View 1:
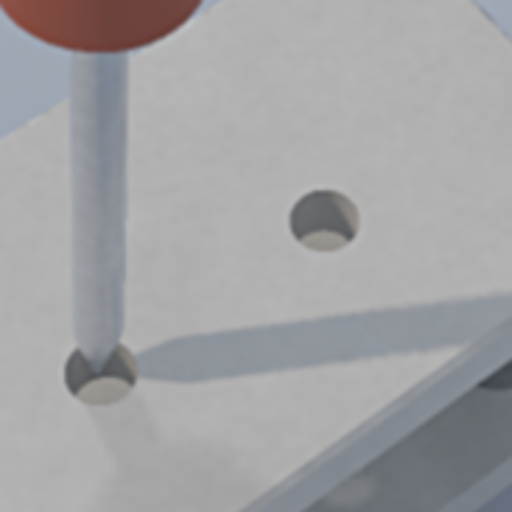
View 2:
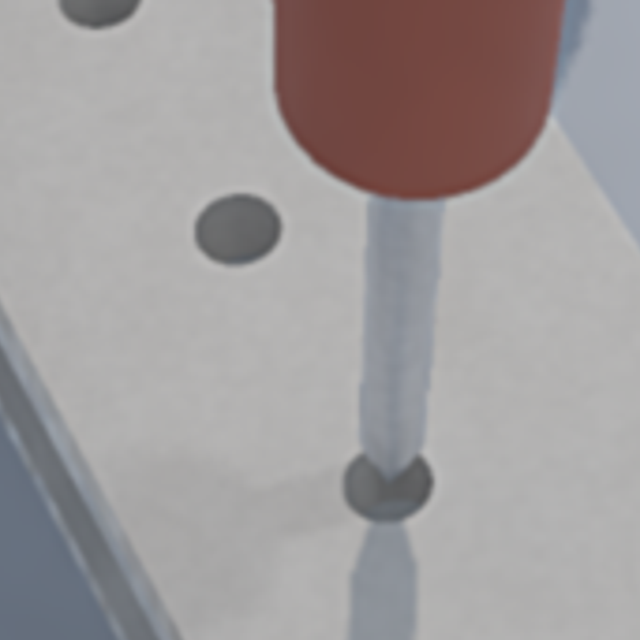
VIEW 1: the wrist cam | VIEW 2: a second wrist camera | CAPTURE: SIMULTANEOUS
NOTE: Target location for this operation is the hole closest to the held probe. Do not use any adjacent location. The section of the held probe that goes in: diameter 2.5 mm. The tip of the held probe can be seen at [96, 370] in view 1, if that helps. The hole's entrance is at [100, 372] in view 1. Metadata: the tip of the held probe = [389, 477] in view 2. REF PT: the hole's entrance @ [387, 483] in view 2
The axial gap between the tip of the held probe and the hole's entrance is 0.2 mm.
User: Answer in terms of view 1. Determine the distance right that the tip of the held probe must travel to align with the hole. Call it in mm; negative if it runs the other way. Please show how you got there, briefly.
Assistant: Tip at [96, 370], hole at [100, 372]
Gap along the axis ≈ 0.2 mm
Pushed straight in, it lands at [97, 371]
Its miss has a component of 3.7 px left
Scale that way ≈ 20.9 px/mm
Offset = 3.7 / 20.9 = 0.2 mm
Answer: +0.2
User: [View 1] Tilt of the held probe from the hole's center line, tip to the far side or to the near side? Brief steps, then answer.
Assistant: If it were straight, the held probe would be seen about 25° from end-on
It's seen about 32° from end-on
Its upper end leans 32 - 25 = 7° to the far side, so its tip points to the near side
Answer: near side
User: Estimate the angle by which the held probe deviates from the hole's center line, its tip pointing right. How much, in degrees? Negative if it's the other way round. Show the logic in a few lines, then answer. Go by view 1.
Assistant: Tip at [96, 370]
20 mm back along its center line: [98, 115]
If it were straight, that would be at [63, 164]
The difference has a component of 42.4 px right
At about 24.21 px/mm, that's 42.4 / 24.21 = 1.8 mm
Its upper end leans asin(1.8 / 20) = 5° that way, so its tip points left
Answer: -5
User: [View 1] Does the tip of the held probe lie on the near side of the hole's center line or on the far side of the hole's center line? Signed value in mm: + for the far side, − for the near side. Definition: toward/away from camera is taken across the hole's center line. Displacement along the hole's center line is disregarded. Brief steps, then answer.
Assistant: View 1: tip at [96, 370], hole at [100, 372]
View 2: tip at [389, 477], hole at [387, 483]
Let g be the gap along the axis, d the offset away from view 1's camera, and s the offset to the right in view 1
s ≈ -0.2 mm
In view 1 it looks 0.1 mm out along the axis: 0.43 g + 0.9 d = 0.1
In view 2 it looks 0.2 mm out along the axis: 0.5 g - 0.13 d - 0.86 s = 0.2
Solving: g = 0.1 mm, d = 0.1 mm
Answer: +0.1
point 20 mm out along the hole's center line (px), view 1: [68, 167]
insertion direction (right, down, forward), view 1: [-0.03, 0.53, 0.85]
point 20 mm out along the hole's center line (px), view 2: [337, 191]
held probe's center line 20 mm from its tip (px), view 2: [404, 228]
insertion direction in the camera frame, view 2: [-0.04, 0.49, 0.87]
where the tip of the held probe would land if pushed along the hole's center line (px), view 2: [389, 479]
